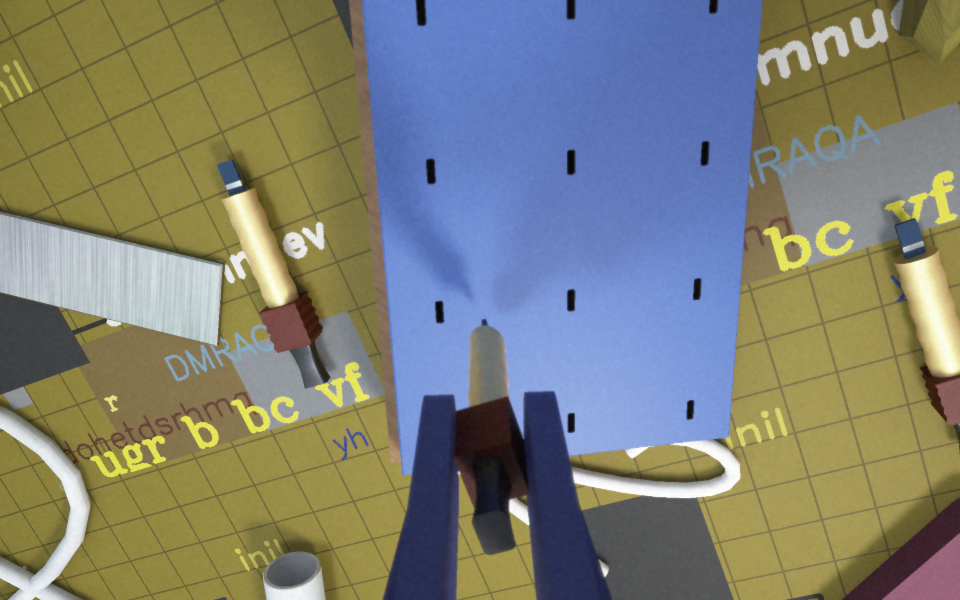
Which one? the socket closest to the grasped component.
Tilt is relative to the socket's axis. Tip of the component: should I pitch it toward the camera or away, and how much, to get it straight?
Away, 2°
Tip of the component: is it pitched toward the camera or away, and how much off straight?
Toward, 2°
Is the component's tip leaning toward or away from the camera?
It's leaning toward the camera.
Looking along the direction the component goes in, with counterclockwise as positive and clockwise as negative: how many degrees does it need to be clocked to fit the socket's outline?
-16°
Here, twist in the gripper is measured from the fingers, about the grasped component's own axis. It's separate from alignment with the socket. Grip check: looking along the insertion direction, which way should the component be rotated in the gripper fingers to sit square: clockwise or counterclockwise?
Clockwise
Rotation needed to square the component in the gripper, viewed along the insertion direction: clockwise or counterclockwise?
Clockwise
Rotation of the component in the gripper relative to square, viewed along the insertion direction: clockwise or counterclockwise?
Counterclockwise
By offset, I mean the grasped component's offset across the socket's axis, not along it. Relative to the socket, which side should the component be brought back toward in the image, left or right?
Left
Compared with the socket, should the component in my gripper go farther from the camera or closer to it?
It should go closer to the camera.
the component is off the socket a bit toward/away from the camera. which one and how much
away, 4.3 mm
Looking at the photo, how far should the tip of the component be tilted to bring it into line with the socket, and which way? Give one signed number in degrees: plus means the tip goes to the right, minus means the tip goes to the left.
-9°
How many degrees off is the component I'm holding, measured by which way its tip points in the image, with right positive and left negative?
9°
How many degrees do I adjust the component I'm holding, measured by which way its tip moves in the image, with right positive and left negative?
-9°
